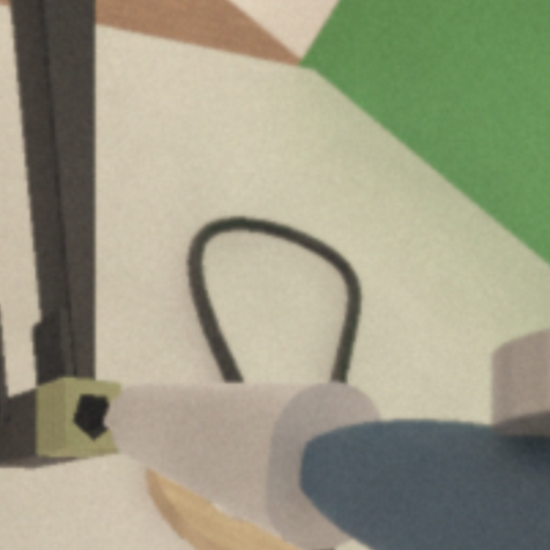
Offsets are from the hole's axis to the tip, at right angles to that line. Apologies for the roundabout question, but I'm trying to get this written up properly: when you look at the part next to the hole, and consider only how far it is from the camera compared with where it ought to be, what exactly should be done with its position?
Move it closer to the camera
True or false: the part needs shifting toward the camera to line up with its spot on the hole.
True
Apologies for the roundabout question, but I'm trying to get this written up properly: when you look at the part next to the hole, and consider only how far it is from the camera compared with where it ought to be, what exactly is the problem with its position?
It's too far from the camera
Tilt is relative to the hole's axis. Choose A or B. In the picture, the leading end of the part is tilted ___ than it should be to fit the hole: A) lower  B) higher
B
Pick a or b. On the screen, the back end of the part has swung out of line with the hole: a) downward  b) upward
a
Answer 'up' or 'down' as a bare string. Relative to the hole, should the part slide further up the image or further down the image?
up
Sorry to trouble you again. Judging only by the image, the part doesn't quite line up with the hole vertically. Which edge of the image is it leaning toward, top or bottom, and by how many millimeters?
Bottom, 1.0 mm
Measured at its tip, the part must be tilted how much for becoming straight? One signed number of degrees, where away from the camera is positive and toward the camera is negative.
-16°
